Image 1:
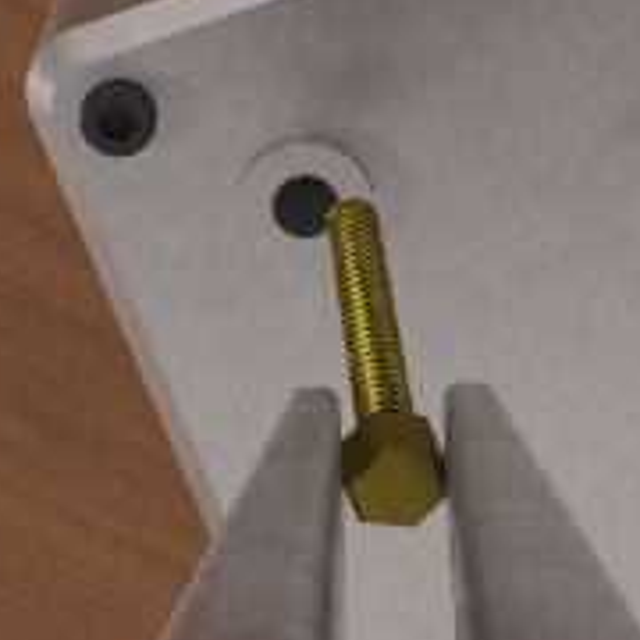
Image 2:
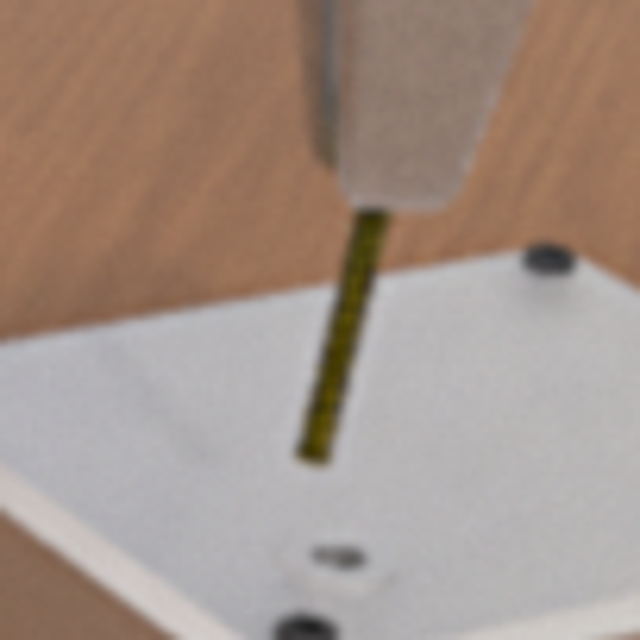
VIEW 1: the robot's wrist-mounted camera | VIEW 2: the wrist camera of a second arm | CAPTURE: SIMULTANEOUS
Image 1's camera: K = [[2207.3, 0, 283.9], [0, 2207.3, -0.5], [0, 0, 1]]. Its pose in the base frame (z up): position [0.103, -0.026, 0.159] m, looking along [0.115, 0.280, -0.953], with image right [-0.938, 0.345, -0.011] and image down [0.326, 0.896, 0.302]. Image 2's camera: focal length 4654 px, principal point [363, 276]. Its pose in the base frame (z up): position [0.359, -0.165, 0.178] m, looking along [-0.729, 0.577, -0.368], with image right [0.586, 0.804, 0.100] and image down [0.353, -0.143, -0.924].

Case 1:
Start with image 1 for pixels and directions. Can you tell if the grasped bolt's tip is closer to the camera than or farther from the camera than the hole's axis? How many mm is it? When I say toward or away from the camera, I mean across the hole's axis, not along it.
closer, 2.0 mm
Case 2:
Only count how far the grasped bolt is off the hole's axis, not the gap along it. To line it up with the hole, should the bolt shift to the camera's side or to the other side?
the other side
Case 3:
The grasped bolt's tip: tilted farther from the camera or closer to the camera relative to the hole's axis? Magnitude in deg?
closer, 10 deg
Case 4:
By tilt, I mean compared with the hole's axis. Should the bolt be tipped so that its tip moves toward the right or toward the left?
Its tip should move toward the right.
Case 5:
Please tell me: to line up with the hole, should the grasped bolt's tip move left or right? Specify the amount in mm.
left, 2.7 mm
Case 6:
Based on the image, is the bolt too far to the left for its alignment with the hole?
No
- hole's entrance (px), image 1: [305, 206]
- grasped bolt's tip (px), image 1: [352, 218]
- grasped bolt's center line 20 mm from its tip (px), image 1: [388, 439]
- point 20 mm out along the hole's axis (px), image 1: [304, 358]
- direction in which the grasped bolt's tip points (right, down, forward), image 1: [-0.06, -0.46, 0.89]
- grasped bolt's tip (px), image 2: [311, 461]
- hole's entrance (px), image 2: [339, 557]
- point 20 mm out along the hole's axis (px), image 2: [367, 299]
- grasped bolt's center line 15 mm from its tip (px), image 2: [361, 264]
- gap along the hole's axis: 6.4 mm
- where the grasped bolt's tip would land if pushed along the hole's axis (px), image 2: [303, 541]
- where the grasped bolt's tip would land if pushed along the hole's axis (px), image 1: [350, 175]
